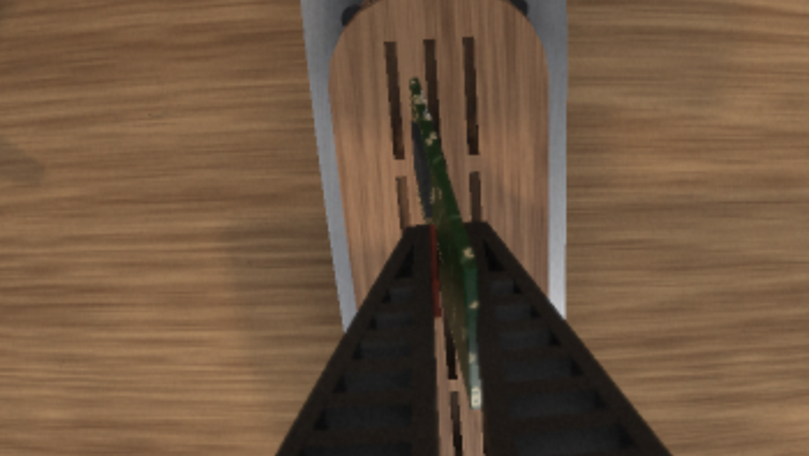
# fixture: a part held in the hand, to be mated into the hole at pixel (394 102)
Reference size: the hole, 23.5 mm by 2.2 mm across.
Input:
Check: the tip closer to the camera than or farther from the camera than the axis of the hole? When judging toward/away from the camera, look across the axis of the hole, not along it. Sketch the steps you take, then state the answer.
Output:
Tip at [417, 137], hole at [394, 102]
Gap along the axis ≈ 10.9 mm
Pushed straight in, it lands at [417, 116]
Its miss has a component of 13.1 px farther from the camera
Scale that way ≈ 5.01 px/mm
Offset = 13.1 / 5.01 = 2.6 mm
=> farther
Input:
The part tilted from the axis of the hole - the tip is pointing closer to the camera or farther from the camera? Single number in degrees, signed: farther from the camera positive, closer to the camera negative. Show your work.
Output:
Tip at [417, 137]
50 mm back along its center line: [466, 319]
If it were straight, that would be at [416, 286]
The difference has a component of 33.7 px farther from the camera
At about 6.84 px/mm, that's 33.7 / 6.84 = 4.9 mm
Its back end leans asin(4.9 / 50) = 6° that way, so its tip points closer to the camera
=> -6
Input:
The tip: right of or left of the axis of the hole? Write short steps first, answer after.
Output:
Tip at [417, 137], hole at [394, 102]
Gap along the axis ≈ 10.9 mm
Pushed straight in, it lands at [417, 116]
Its miss has a component of 23.9 px right
Scale that way ≈ 5.31 px/mm
Offset = 23.9 / 5.31 = 4.5 mm
=> right
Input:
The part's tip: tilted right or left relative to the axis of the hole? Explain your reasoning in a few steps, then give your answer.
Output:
Tip at [417, 137]
50 mm back along its center line: [466, 319]
If it were straight, that would be at [416, 286]
The difference has a component of 53.0 px right
At about 8.1 px/mm, that's 53.0 / 8.1 = 6.5 mm
Its back end leans asin(6.5 / 50) = 7° that way, so its tip points left
=> left
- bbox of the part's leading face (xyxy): [408, 77, 425, 192]
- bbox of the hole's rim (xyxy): [384, 41, 405, 160]
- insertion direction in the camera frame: [-0.09, -0.48, 0.87]
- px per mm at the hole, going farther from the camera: 5.0
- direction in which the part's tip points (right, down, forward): [-0.21, -0.56, 0.80]
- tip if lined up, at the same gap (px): [392, 121]
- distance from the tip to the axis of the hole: 5.2 mm
